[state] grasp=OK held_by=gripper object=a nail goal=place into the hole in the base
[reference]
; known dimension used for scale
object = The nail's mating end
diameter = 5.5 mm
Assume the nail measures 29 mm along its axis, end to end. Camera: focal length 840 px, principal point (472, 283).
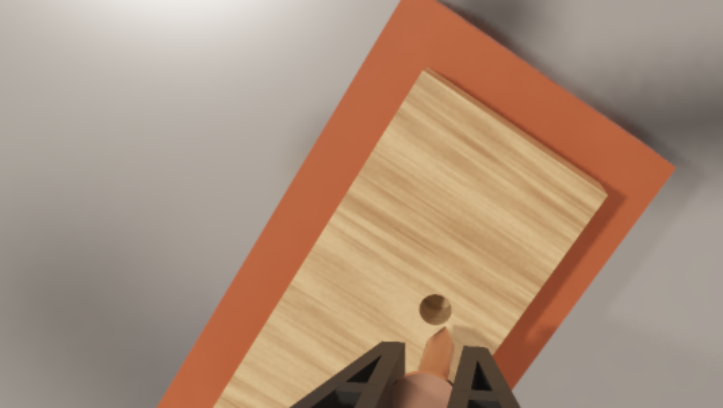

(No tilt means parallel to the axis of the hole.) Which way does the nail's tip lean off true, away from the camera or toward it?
Toward
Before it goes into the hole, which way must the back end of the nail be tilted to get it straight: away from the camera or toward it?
The back end must be tilted 6° toward the camera.
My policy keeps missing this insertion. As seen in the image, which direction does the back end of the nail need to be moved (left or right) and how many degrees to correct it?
Right, 3 degrees
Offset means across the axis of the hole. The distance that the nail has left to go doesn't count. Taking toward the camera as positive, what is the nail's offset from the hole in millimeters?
-2.1 mm
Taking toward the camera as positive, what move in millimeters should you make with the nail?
2.1 mm
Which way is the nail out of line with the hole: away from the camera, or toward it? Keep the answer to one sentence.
It is out of line away from the camera.
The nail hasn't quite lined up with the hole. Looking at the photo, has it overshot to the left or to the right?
It has overshot to the right.
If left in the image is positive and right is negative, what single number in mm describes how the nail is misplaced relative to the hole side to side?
-2.4 mm
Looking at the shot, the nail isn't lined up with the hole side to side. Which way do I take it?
Left
